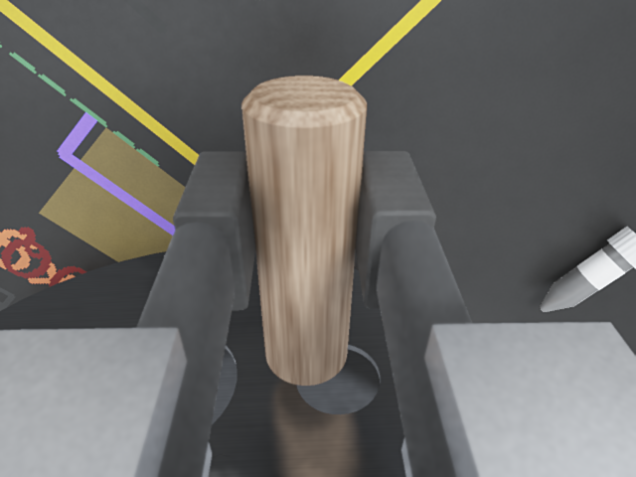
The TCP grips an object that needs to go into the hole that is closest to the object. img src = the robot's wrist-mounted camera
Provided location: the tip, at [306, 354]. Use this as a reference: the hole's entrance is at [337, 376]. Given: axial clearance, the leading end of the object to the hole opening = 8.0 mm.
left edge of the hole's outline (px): [295, 378]
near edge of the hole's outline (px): [341, 414]
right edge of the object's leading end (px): [339, 353]
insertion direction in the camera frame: [0.04, 0.81, 0.59]
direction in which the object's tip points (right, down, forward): [-0.01, 0.80, 0.60]
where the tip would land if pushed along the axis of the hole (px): [308, 374]

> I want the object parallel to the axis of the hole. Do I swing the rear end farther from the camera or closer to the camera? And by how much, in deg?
farther, 1 degree

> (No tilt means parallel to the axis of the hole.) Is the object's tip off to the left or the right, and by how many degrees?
The left, 3°

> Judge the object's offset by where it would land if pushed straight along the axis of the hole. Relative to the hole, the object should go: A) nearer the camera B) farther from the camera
A

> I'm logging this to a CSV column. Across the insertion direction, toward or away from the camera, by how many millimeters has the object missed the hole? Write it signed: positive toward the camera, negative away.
-1
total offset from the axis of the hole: 8 mm
